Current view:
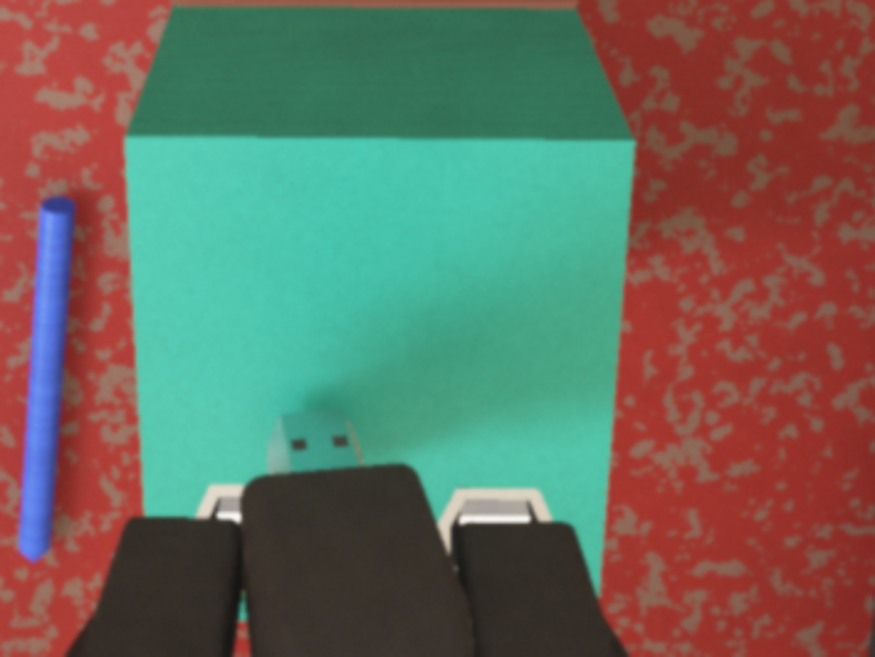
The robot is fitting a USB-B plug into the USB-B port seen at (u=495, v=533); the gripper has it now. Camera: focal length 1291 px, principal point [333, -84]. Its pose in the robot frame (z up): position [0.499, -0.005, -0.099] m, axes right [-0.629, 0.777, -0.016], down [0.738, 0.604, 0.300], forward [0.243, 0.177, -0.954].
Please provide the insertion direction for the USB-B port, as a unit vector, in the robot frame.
[0.00, 0.00, -1.00]
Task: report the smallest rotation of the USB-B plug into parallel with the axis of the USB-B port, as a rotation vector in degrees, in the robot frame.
[0, 14, 0]
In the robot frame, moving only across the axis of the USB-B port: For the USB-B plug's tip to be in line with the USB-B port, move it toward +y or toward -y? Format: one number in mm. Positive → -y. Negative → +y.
-20
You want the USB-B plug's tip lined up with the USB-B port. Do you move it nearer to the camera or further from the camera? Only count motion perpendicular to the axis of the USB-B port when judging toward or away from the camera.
Further
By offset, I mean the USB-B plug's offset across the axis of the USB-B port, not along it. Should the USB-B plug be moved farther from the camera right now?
Yes
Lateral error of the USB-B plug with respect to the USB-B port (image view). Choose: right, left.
Left
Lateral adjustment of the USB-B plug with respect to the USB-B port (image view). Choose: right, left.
Right
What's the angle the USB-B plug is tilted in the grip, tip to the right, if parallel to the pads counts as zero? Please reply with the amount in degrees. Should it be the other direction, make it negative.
-9
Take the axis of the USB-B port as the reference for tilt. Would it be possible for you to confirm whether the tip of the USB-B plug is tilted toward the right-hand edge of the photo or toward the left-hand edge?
It is tilted toward the left-hand edge.
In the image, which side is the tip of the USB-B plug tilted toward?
Left
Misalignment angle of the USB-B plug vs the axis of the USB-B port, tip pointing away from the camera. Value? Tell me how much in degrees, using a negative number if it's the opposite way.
10
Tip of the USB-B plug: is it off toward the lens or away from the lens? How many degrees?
Away from the lens, 10°
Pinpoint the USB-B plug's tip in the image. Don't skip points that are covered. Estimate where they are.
[311, 448]
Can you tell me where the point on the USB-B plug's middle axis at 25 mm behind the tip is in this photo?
[356, 634]
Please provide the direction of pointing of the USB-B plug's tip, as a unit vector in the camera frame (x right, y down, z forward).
[-0.14, -0.12, 0.98]
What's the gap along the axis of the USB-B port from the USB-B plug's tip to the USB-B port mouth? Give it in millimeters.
2 mm
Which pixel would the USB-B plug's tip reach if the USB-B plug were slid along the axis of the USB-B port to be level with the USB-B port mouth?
[312, 433]
